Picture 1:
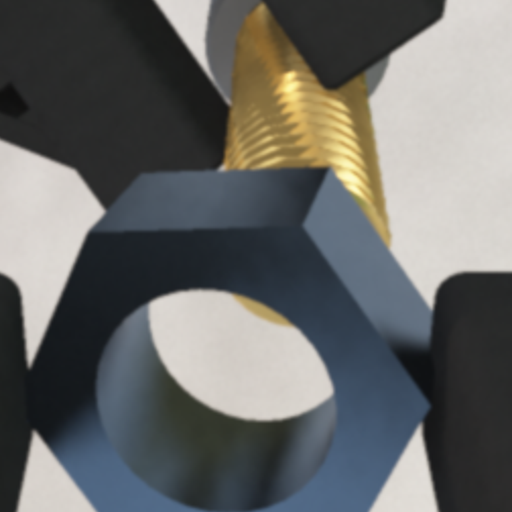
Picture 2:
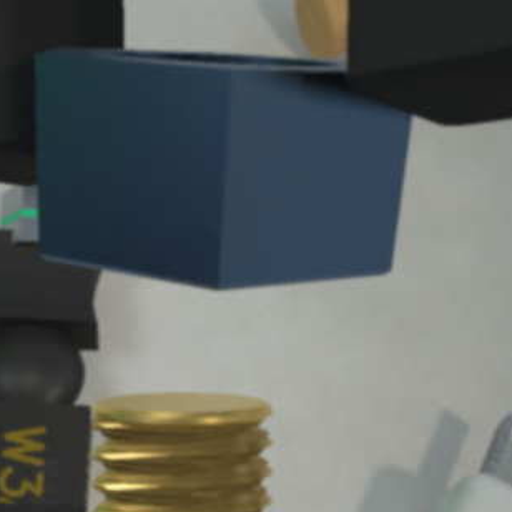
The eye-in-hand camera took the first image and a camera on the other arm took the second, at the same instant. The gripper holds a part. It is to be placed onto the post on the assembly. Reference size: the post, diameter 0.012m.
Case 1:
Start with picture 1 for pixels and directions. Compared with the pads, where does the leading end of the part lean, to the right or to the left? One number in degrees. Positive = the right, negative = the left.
12

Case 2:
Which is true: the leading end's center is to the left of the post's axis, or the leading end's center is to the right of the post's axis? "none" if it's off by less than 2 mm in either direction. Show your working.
Leading end at [252, 323], post at [303, 258]
Gap along the axis ≈ 9.5 mm
Pushed straight on, it lands at [255, 242]
Its miss has a component of 47.5 px to the left
Scale that way ≈ 15.1 px/mm
Offset = 47.5 / 15.1 = 3.1 mm
So: Left

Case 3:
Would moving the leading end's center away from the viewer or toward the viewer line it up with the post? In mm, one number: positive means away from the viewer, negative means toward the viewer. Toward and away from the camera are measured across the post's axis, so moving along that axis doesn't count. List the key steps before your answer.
Picture 1: leading end at [252, 323], post at [303, 258]
Picture 2: leading end at [212, 247], post at [181, 401]
Let g be the gap along the axis, d the offset away from picture 1's camera, and s the offset to the right in picture 1
s ≈ -3.1 mm
In picture 1 it looks 3.8 mm out along the axis: 0.51 g + 0.86 d + 0.03 s = 3.8
In picture 2 it looks 9.1 mm out along the axis: 0.99 g + 0.09 d + 0.07 s = 9.1
Solving: g = 9.5 mm, d = -1.1 mm
So: 1.1

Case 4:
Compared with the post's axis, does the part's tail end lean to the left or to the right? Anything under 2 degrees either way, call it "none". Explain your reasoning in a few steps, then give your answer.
Leading end at [252, 323]
10 mm back along its center line: [214, 403]
If it were straight, that would be at [247, 431]
The difference has a component of 33.2 px to the left
At about 19.23 px/mm, that's 33.2 / 19.23 = 1.7 mm
Its tail end leans asin(1.7 / 10) = 10° that way, so its leading end points to the right
So: Left

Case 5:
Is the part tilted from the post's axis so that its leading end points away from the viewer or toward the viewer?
Away
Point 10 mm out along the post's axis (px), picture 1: [305, 345]
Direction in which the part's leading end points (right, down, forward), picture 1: [0.22, -0.29, 0.93]
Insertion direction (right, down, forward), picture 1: [0.04, -0.44, 0.90]
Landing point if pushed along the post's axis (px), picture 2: [211, 406]

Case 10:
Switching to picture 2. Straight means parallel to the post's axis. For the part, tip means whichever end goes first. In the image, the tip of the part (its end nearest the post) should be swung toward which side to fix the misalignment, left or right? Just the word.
right

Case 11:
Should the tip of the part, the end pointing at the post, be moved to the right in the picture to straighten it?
Yes

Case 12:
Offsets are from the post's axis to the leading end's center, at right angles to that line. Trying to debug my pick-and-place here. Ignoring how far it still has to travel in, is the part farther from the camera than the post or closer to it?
Closer

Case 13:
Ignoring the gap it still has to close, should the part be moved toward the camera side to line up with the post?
No

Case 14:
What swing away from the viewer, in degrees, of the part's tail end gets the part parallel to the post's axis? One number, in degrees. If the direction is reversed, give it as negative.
13

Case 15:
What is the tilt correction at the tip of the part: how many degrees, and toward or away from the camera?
13° toward the camera
